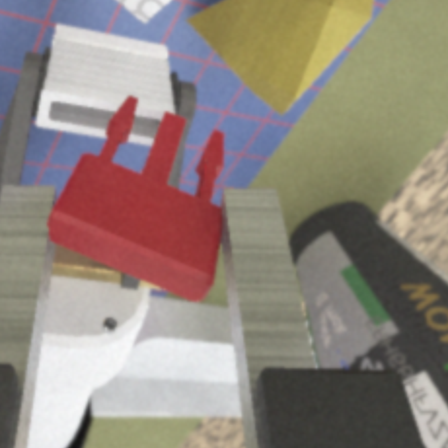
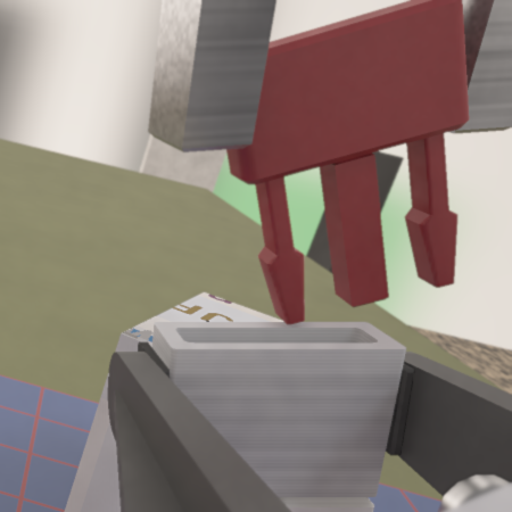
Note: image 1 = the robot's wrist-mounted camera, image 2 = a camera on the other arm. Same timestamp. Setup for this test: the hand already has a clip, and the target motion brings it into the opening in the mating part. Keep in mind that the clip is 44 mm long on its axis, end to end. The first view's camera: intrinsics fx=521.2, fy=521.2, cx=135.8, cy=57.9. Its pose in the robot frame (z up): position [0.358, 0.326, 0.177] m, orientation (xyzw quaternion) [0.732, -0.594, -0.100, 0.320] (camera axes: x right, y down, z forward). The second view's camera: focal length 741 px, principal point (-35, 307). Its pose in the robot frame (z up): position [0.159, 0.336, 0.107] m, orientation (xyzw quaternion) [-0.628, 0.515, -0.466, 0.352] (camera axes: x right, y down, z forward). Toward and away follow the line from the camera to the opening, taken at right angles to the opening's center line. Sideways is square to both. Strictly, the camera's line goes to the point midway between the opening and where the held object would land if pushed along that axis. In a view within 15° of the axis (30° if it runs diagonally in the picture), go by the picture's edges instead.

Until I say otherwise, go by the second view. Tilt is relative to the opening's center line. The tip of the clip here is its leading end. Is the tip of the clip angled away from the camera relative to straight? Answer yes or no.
yes
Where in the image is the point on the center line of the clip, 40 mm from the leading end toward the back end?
(333, 51)
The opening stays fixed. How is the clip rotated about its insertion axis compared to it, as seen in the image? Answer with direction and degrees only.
clockwise 1.7 degrees
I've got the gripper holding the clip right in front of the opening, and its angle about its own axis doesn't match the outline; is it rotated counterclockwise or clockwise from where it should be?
It's rotated 1.7° clockwise from where it should be.
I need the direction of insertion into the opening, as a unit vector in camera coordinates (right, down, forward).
[0.00, 0.95, 0.32]
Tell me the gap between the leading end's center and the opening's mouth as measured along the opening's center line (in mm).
4 mm
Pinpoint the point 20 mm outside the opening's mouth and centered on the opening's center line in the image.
(292, 209)
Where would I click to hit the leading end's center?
(361, 298)
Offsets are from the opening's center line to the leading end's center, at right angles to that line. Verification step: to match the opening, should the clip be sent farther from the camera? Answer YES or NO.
NO
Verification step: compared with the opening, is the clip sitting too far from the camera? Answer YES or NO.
YES
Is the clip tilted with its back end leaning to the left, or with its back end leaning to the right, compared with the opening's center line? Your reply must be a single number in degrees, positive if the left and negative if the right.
13.8
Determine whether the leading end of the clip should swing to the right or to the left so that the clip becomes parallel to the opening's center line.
left
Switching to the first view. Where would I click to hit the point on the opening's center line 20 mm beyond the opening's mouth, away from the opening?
(103, 175)
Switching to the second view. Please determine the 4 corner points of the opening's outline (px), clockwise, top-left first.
(173, 327), (358, 327), (381, 342), (185, 342)
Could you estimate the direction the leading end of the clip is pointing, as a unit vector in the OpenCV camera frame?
[0.28, 0.90, 0.33]
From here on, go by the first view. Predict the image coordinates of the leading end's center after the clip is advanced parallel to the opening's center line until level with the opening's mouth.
(171, 112)
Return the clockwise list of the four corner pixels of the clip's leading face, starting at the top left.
(128, 94), (225, 133), (216, 149), (122, 111)
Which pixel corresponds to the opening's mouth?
(105, 120)
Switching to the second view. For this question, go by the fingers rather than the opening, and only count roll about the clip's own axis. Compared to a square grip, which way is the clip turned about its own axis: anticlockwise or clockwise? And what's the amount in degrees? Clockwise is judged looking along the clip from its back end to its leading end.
clockwise, 15.6°
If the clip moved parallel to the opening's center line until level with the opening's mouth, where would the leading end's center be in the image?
(357, 321)
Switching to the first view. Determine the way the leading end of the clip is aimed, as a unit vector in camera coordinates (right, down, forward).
[0.26, -0.50, 0.83]
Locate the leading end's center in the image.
(172, 122)
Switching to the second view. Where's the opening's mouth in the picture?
(274, 334)
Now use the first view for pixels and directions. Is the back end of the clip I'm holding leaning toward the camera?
Yes.
